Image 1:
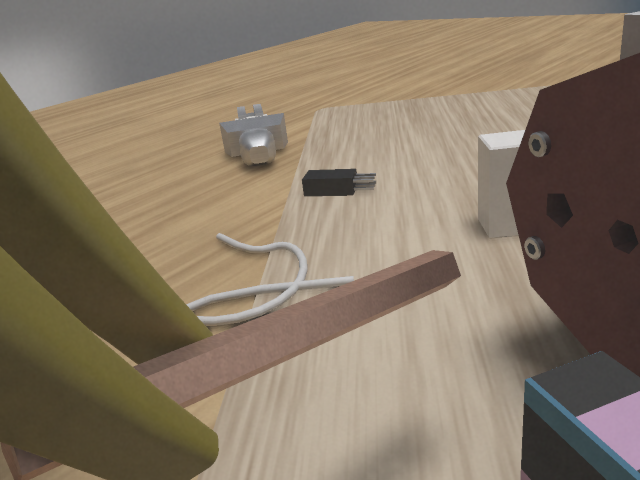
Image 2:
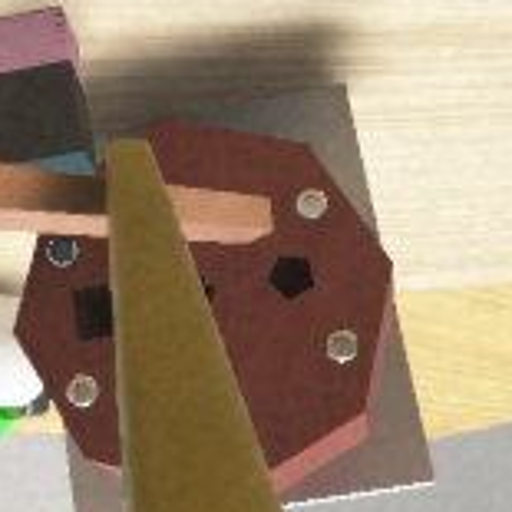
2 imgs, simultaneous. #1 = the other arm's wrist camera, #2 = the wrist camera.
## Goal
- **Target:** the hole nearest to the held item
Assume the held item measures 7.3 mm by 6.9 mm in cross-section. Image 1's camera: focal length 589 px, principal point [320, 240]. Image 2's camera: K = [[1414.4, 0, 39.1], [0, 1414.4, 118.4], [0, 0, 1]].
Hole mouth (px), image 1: [558, 209]
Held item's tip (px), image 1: [444, 266]
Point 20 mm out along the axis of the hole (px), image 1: [476, 235]
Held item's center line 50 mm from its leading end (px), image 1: [213, 365]
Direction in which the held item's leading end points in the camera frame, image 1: [0.74, -0.23, 0.63]
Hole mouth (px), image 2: [291, 275]
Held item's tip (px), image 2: [251, 216]
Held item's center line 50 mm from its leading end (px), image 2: [80, 201]
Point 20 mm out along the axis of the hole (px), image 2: [281, 245]
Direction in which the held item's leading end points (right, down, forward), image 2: [0.51, 0.09, 0.85]
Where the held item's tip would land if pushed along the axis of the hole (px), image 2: [270, 263]
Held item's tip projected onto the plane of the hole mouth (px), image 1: [568, 225]
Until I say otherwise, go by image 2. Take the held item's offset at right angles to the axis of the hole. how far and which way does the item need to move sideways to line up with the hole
3.3 mm right
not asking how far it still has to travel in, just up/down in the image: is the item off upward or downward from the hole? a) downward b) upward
b
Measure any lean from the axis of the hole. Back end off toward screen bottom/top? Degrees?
Toward screen bottom, 11°
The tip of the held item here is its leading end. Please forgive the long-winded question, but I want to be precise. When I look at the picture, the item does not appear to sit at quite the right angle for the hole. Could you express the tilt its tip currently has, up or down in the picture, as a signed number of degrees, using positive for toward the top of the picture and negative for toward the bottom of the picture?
+11°
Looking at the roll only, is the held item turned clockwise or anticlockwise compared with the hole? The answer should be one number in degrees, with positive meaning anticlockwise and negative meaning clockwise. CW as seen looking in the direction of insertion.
-6
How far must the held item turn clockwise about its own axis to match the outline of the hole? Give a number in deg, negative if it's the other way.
-6
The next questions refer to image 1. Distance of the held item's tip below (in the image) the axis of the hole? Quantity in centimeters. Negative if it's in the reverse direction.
+0.38
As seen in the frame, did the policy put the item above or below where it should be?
Below
